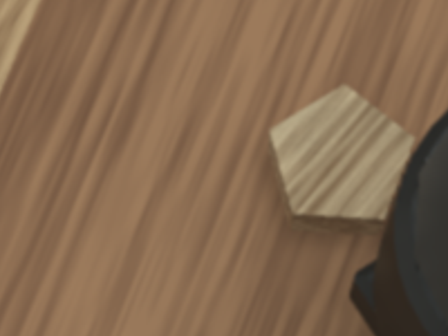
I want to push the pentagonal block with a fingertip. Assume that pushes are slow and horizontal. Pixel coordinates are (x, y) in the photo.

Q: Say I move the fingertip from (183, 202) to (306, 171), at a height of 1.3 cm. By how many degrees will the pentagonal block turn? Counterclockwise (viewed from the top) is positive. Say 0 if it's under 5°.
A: 0

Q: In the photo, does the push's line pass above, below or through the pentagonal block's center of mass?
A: Through it

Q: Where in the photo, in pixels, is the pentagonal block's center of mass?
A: (339, 166)
